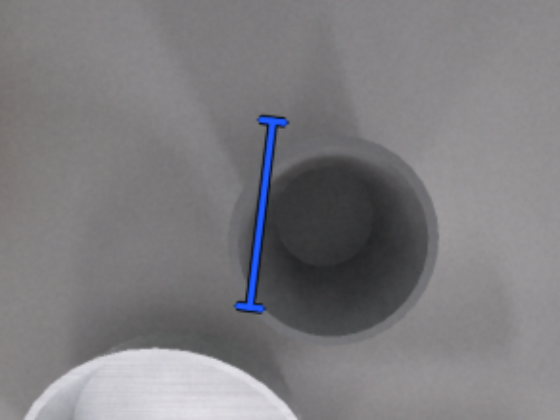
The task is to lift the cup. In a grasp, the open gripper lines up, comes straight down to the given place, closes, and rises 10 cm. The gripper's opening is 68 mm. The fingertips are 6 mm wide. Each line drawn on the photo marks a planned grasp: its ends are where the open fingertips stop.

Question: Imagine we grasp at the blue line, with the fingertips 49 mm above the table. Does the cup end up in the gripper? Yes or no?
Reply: No
